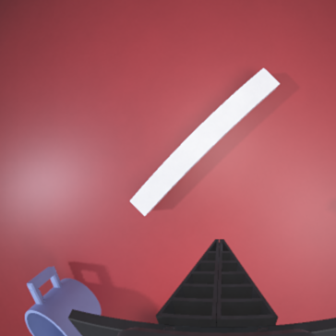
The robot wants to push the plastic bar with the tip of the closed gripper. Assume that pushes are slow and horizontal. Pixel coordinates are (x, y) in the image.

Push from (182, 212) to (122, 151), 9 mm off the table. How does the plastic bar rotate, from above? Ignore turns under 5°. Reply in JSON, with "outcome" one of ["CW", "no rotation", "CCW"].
{"outcome": "CW"}
